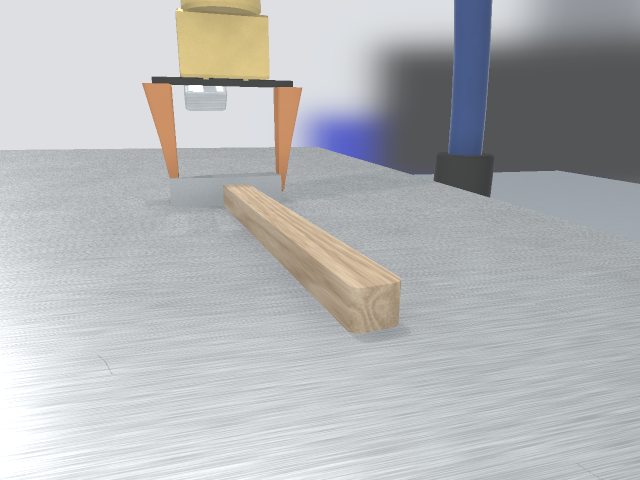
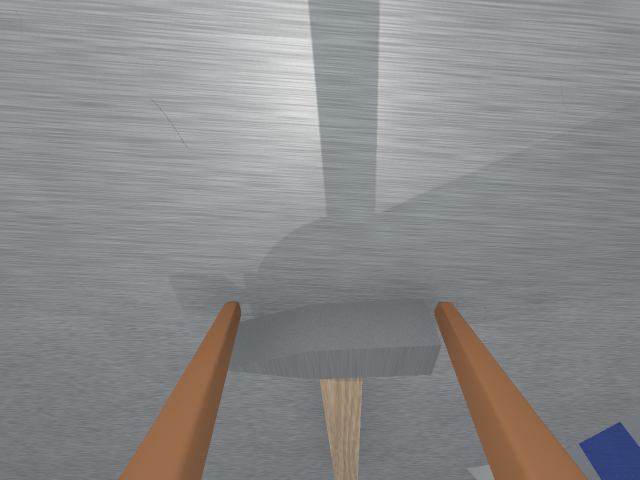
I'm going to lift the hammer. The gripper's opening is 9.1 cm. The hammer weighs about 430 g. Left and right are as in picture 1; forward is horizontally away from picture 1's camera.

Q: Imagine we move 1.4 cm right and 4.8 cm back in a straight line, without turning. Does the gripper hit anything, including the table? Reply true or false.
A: true
